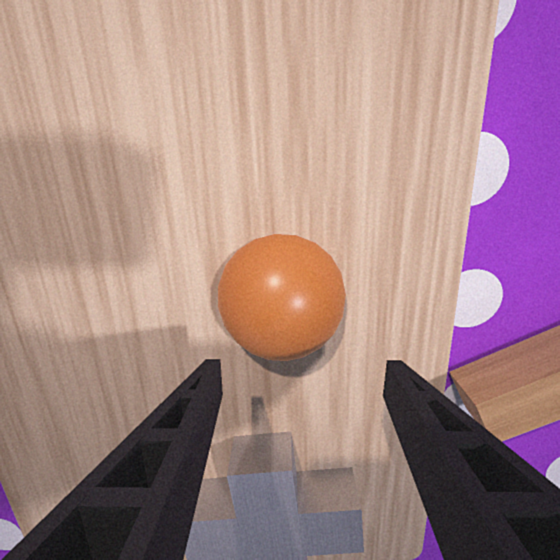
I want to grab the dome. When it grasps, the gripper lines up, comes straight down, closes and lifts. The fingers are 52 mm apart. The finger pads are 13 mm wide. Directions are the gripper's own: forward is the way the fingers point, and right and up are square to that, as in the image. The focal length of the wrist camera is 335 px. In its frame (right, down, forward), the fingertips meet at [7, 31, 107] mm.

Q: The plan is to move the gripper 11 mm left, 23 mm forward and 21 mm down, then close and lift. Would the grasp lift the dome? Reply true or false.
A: false

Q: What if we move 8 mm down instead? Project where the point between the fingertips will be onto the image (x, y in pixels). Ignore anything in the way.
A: [302, 399]

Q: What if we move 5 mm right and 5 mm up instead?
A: [317, 363]

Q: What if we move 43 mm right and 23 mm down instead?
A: [428, 436]
